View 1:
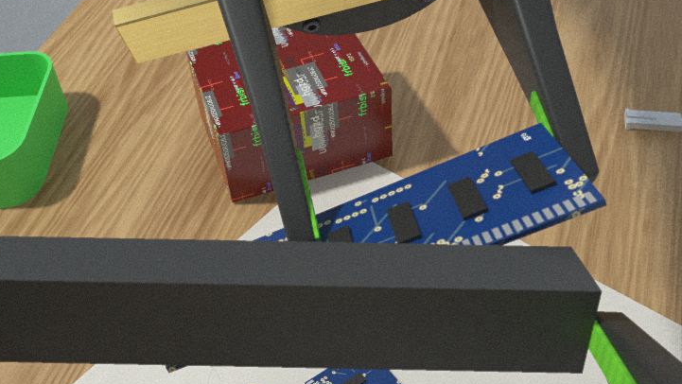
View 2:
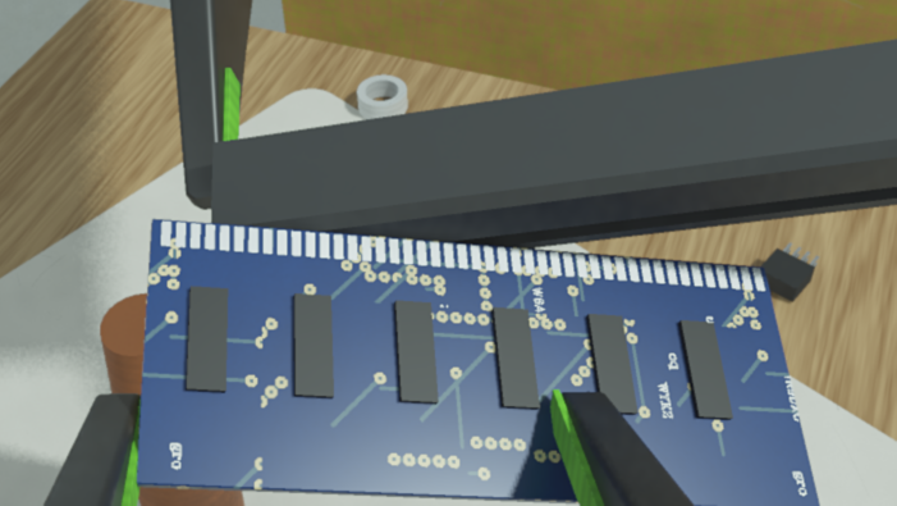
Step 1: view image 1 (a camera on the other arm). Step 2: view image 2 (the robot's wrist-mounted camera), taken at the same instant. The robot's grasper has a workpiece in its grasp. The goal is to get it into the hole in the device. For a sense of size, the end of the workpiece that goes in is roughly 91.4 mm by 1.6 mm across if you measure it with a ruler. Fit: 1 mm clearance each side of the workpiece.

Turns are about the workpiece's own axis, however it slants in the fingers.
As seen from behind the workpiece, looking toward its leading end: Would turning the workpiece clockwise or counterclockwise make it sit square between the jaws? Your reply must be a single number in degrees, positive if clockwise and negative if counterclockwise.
-11
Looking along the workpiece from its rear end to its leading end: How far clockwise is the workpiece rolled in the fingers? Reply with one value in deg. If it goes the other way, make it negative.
11
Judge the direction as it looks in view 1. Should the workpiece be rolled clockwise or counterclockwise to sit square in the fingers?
clockwise
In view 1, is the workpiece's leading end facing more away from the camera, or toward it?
toward
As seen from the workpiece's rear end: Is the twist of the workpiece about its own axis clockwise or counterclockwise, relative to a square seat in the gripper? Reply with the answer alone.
clockwise
